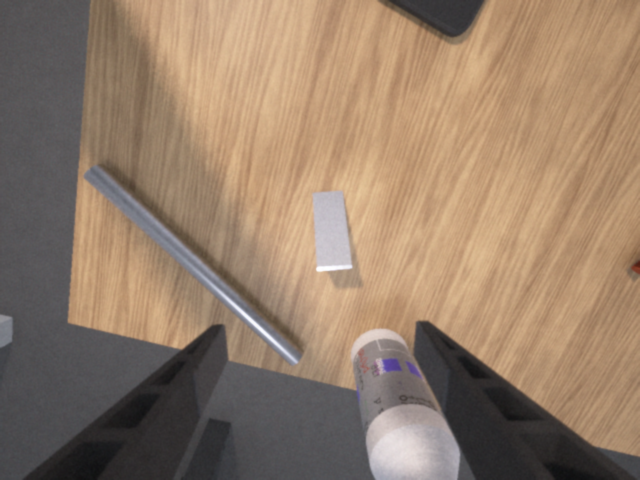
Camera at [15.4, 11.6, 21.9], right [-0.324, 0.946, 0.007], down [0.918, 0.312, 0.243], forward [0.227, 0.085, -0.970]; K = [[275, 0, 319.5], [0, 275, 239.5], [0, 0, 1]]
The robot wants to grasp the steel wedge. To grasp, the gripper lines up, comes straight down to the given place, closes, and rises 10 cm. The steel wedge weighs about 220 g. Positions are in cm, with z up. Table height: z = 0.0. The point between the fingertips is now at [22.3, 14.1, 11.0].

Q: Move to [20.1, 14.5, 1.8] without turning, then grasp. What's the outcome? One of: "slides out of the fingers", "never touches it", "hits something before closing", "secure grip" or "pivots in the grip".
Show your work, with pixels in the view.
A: Open fingertips: [278, 245] and [389, 243]
Their height above the table: 1.8 cm
Way in: clear.
The fingers overlap it by 2.8 cm from their tips.
Width at the pads: 2.3 cm
Once gripped, the pads press on it head-on.
Weight: about 220 g
Center of mass: [330, 234], 0.8 cm horizontally from the middle of where it's gripped
The pads can hold that.
Answer: secure grip
